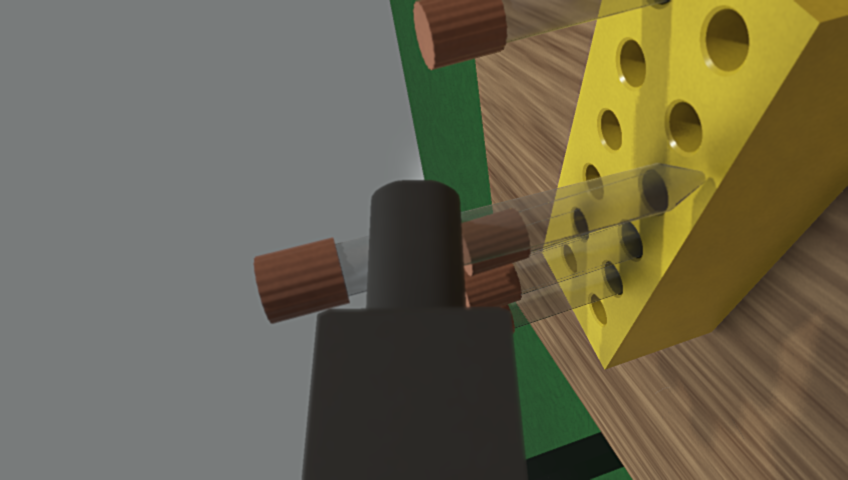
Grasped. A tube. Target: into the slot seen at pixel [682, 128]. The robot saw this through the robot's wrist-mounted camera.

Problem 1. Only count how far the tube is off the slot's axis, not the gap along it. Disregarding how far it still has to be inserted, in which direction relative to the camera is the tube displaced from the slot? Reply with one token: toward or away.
toward

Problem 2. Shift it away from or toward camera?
Away

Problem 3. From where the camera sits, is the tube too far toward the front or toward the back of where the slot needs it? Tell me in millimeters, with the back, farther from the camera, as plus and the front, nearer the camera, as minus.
-4.4 mm

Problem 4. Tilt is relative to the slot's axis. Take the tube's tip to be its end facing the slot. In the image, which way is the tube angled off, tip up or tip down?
Tip down

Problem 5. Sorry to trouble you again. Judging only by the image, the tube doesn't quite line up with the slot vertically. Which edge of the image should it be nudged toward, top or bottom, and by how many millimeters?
Top, 9.7 mm

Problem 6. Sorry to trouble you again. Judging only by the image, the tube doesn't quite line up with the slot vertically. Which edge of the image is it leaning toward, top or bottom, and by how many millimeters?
Bottom, 9.7 mm

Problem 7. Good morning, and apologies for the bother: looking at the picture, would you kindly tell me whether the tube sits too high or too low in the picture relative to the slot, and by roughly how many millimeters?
Too low, by 9.7 mm
